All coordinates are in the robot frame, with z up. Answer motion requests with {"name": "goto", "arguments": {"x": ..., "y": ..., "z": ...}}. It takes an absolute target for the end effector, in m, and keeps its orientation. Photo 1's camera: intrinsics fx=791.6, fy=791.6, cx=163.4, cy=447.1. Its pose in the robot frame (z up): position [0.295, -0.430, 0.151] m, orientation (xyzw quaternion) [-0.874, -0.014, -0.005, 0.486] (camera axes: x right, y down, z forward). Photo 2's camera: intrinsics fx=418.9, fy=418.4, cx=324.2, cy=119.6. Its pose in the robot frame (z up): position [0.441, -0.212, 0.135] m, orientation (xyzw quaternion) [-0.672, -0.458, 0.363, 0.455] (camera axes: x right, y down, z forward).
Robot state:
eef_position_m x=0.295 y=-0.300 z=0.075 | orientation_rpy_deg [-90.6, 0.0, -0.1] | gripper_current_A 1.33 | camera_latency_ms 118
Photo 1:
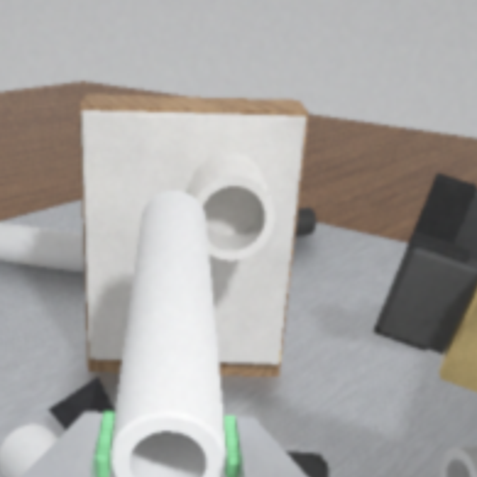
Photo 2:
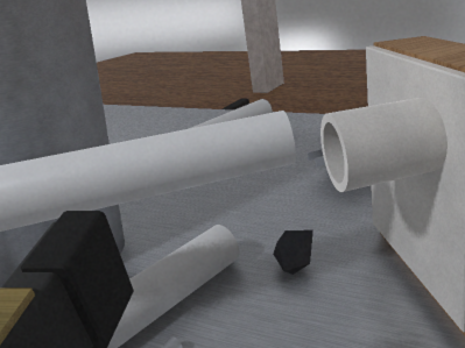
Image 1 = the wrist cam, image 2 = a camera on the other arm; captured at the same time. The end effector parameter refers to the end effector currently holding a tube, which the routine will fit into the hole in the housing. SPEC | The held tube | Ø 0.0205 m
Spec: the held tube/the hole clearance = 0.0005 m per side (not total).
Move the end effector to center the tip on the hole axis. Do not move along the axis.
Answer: {"name": "goto", "arguments": {"x": 0.314, "y": -0.300, "z": 0.074}}
